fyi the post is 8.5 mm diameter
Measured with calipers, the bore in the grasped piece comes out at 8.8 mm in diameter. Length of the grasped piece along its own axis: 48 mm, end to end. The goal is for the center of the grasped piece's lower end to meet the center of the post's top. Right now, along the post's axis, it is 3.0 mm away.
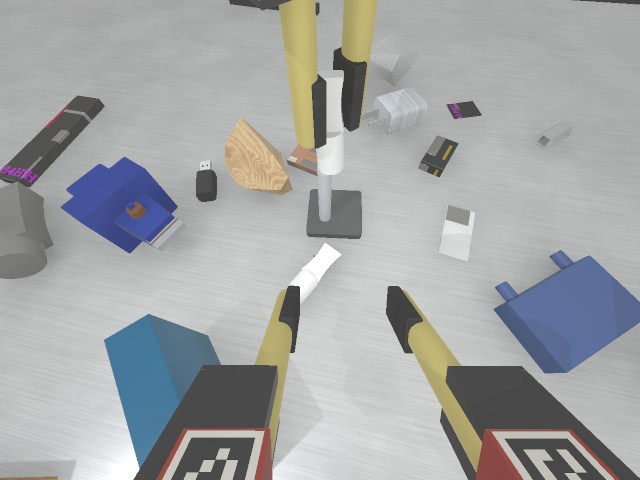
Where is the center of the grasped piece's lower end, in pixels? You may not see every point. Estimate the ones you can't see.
(330, 166)

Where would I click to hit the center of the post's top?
(324, 167)

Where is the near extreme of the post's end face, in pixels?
(324, 173)

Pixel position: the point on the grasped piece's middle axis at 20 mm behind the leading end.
(329, 135)

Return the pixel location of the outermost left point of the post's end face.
(316, 167)

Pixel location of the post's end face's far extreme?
(324, 161)

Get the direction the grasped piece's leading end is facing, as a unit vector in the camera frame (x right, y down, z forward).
[0.08, 0.51, 0.85]

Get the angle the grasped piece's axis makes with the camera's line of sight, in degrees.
46

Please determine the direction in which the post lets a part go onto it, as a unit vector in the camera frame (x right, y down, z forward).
[0.02, 0.46, 0.89]

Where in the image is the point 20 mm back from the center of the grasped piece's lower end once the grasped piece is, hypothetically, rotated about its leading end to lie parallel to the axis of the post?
(331, 136)

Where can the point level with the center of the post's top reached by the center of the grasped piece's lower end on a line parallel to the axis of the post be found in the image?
(330, 169)

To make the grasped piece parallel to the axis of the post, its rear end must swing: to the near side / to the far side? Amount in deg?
4° to the near side

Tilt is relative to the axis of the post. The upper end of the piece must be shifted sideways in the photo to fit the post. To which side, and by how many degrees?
Right, 3°

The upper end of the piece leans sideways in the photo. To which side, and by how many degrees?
Left, 3°
